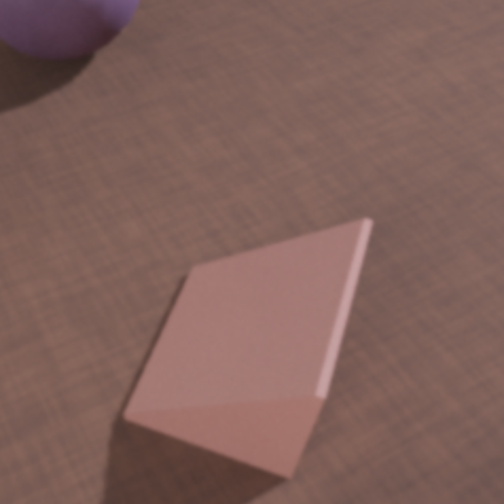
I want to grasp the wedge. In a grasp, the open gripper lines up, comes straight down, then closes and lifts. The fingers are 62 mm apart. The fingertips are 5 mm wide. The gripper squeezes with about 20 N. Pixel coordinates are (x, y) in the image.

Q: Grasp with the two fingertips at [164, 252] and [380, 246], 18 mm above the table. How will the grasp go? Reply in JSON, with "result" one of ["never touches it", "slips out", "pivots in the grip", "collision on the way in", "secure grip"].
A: {"result": "slips out"}
